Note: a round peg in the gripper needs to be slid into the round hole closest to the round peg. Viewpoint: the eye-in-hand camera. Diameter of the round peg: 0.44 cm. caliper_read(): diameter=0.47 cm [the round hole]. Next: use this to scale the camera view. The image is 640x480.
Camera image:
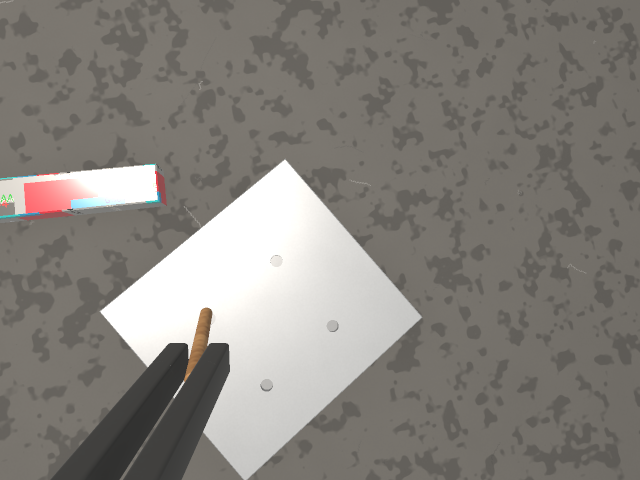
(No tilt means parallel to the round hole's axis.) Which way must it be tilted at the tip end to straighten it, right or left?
right
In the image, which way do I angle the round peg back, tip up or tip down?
Tip down
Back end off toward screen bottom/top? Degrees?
Toward screen bottom, 15.7°
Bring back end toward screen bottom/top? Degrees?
Toward screen top, 15.7°
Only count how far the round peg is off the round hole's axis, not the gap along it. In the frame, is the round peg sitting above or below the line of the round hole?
Above
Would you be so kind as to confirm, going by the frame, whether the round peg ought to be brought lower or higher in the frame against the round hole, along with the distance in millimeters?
Lower, 2.6 mm
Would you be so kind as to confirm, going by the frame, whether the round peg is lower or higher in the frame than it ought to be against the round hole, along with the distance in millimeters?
Higher, 2.6 mm
